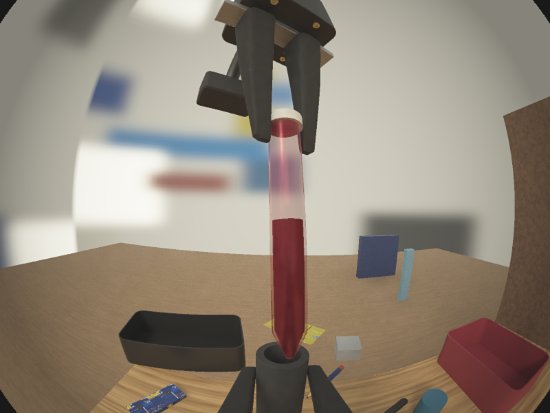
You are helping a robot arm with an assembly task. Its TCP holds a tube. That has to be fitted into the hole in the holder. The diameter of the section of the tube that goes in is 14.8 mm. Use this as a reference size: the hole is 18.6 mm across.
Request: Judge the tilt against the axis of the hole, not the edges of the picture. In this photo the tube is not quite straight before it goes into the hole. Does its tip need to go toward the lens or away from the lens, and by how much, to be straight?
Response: Away from the lens, 4°

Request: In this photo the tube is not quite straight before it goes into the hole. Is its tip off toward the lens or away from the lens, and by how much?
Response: Toward the lens, 4°

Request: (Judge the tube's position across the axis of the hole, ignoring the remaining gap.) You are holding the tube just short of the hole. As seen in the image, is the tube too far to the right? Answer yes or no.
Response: Yes

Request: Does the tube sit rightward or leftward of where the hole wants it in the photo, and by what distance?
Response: Rightward, 3 mm

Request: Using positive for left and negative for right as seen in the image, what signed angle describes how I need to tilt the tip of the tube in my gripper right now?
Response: 3°

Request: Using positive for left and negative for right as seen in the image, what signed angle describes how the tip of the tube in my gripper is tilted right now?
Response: -3°

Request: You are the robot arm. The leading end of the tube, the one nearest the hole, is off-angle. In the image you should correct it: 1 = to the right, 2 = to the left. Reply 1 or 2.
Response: 2

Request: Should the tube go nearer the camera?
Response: No

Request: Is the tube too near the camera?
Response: Yes

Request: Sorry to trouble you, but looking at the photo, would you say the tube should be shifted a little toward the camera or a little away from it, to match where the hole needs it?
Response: away
